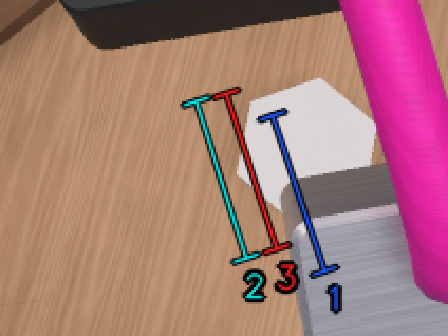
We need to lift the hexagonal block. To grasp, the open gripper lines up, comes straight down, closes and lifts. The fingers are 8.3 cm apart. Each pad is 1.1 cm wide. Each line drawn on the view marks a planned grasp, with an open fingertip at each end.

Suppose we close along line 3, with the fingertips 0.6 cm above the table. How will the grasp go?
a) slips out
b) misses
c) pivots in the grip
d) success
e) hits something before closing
a
